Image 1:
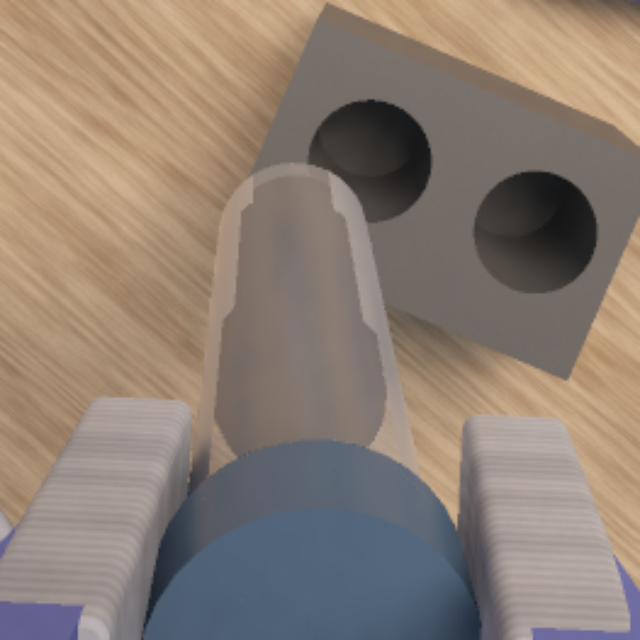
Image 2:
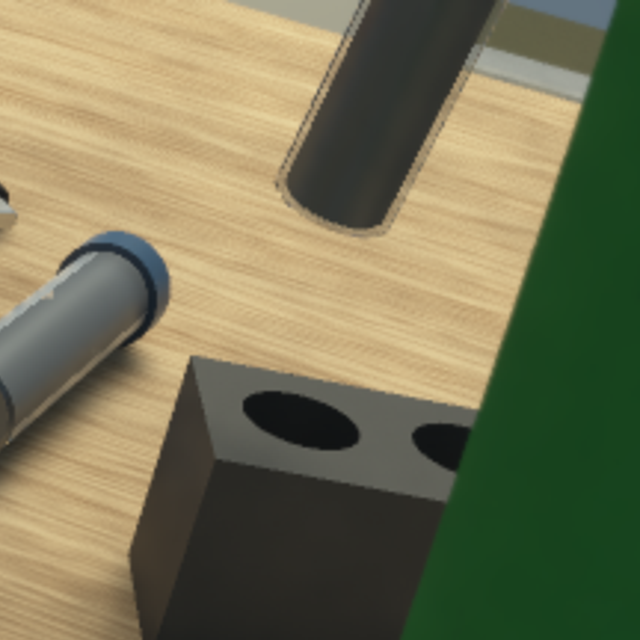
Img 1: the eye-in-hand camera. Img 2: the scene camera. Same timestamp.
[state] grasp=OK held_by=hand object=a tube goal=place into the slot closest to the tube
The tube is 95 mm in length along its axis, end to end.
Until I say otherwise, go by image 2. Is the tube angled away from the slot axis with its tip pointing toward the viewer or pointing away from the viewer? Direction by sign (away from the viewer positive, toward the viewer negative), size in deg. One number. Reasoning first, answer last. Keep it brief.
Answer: If it were straight, the tube would be seen about 71° from end-on
It's seen about 69° from end-on
Its back end leans 71 - 69 = 2° toward the viewer, so its tip points away from the viewer
So: 2
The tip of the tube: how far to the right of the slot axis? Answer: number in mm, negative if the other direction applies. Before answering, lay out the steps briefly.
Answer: Tip at (330,207), slot at (301,420)
Gap along the axis ≈ 44.4 mm
Pushed straight in, it lands at (256,426)
Its miss has a component of 40.2 px to the left
Scale that way ≈ 5.33 px/mm
Offset = 40.2 / 5.33 = 7.5 mm
So: -7.5
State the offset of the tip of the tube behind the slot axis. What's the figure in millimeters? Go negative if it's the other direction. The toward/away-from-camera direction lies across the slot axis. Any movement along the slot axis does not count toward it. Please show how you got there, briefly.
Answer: Tip at (330,207), slot at (301,420)
Gap along the axis ≈ 44.4 mm
Pushed straight in, it lands at (256,426)
Its miss has a component of 19.3 px toward the viewer
Scale that way ≈ 2.15 px/mm
Offset = 19.3 / 2.15 = 9.0 mm
So: -9.0
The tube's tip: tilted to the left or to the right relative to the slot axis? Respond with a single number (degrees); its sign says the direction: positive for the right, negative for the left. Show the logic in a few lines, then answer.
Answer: Tip at (330,207)
30 mm back along its center line: (406,54)
If it were straight, that would be at (385,45)
The difference has a component of 23.4 px to the right
At about 5.92 px/mm, that's 23.4 / 5.92 = 4.0 mm
Its back end leans asin(4.0 / 30) = 8° that way, so its tip points to the left
So: -8
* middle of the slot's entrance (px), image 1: (369,161)
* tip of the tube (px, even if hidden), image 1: (292,231)
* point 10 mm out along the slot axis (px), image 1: (369,172)
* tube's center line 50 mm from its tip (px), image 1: (300,389)
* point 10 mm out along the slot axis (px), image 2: (317,373)
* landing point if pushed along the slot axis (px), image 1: (308,172)
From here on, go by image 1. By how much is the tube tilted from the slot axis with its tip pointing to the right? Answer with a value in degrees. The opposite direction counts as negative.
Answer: -5
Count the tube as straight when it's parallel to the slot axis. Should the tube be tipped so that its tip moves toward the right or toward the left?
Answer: Its tip should move toward the right.
